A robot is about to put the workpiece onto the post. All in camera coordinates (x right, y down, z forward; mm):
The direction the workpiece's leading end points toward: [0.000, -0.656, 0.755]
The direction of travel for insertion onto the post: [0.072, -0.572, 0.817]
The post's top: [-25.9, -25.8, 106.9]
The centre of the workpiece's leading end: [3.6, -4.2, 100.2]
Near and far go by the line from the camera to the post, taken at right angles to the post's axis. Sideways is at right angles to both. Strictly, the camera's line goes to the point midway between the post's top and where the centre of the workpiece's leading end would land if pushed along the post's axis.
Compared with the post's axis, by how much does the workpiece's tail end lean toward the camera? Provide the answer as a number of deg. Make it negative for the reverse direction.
-4
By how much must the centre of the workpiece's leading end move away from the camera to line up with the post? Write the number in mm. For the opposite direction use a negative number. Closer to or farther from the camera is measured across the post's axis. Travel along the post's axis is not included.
-2.1
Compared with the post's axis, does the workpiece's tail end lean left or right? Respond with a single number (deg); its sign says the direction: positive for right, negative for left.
6
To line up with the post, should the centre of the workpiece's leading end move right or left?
Left
